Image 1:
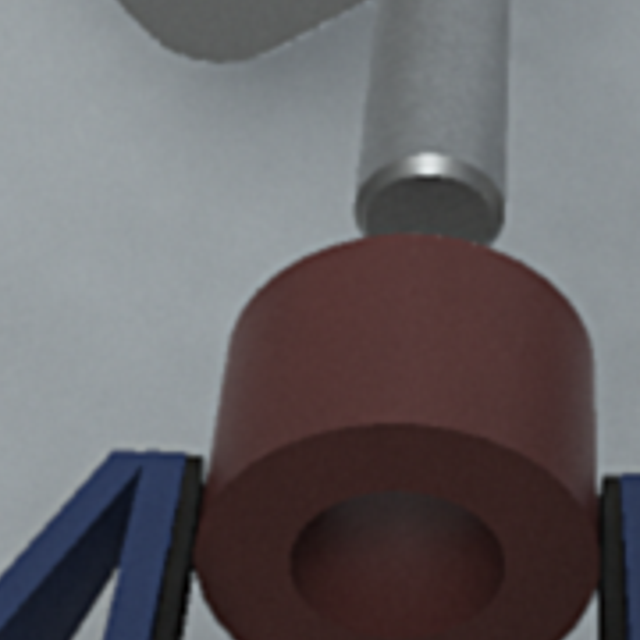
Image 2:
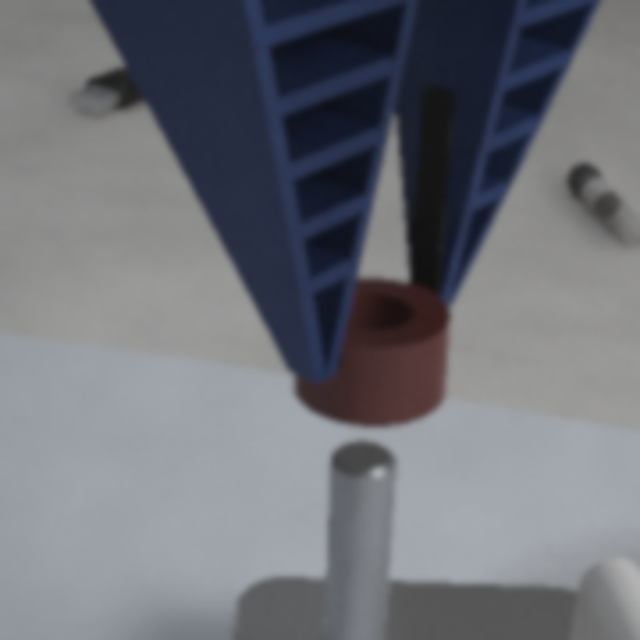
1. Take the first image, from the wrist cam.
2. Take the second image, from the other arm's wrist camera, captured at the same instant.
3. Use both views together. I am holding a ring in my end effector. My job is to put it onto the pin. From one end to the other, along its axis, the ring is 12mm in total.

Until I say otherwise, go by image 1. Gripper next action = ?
It's lined up and straight, so push it straight on.
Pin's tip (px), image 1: (429, 222)
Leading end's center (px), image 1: (411, 365)
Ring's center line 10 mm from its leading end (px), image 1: (399, 537)
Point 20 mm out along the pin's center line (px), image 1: (407, 540)
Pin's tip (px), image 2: (363, 455)
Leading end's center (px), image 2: (369, 389)
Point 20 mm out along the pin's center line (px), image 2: (368, 322)
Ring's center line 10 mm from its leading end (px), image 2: (372, 321)
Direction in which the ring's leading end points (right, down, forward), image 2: [0.04, 0.81, 0.59]
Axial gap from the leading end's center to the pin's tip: 10 mm
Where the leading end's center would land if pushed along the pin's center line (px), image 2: (366, 454)
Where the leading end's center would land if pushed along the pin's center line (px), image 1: (421, 219)
